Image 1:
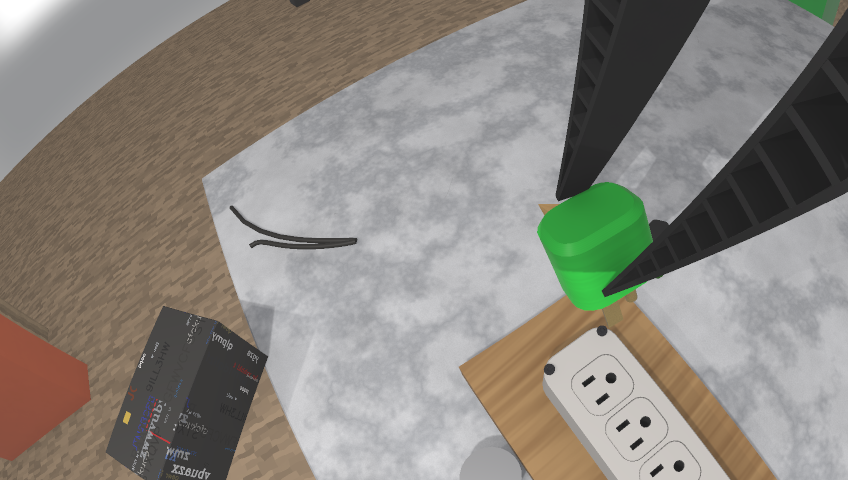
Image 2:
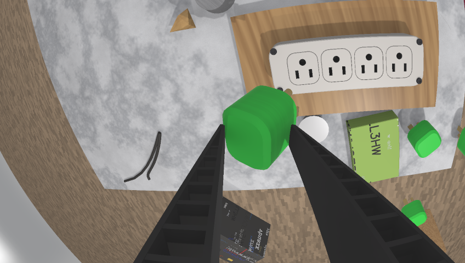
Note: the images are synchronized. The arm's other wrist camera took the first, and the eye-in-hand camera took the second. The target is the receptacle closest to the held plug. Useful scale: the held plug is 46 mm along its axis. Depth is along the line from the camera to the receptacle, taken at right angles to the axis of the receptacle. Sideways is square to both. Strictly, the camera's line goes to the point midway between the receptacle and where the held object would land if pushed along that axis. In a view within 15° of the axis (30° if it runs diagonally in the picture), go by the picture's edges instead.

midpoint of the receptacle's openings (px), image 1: (602, 384)
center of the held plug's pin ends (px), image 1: (619, 306)
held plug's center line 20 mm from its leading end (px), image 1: (607, 269)
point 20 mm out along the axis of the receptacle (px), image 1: (609, 374)
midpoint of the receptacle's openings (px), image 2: (303, 68)
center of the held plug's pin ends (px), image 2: (289, 100)
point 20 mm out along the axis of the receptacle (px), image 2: (303, 73)
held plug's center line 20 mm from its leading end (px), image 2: (271, 116)
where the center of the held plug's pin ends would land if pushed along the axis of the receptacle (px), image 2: (291, 69)
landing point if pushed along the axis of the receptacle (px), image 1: (591, 369)
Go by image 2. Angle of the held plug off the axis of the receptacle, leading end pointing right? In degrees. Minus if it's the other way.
24.9
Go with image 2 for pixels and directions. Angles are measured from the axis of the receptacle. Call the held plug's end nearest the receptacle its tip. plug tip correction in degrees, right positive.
-24.9
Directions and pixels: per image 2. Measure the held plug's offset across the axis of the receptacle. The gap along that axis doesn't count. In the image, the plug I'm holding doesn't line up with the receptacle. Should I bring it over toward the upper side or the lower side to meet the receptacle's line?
upper
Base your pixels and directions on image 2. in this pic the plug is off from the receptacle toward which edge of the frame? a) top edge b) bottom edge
b
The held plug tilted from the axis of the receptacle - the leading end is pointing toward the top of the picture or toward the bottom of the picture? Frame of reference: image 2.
up
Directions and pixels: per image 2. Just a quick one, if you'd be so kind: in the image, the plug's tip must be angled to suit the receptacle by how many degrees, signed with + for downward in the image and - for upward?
+11.2°
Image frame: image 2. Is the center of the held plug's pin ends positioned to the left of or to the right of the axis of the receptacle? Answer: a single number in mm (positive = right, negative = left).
-10.5
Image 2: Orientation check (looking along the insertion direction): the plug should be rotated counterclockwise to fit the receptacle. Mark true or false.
True
